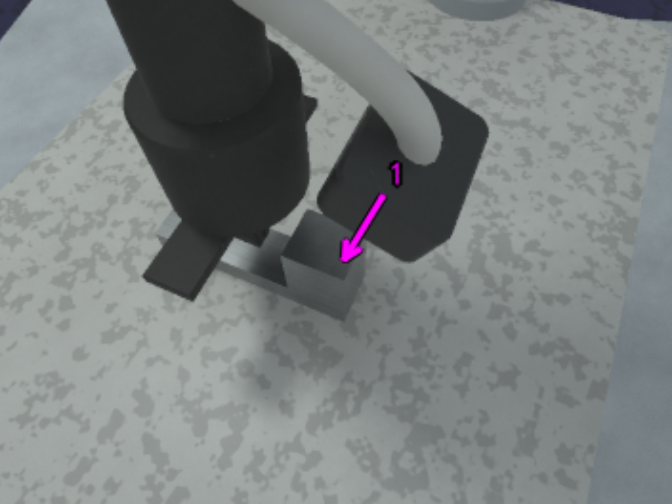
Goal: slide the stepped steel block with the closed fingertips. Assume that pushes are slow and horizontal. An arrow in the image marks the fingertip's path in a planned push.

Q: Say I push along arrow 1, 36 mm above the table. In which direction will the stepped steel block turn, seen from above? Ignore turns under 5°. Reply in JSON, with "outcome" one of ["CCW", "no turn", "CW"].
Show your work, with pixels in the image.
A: The push goes from [382, 196] to [344, 258].
In the image, it goes mostly down.
The center of mass is at [283, 257]. Projected to the push's height, it's at [279, 241].
The push's line passes right of the center of mass.
Pushing down, right of the center of mass, turns it clockwise.
Answer: {"outcome": "CW"}
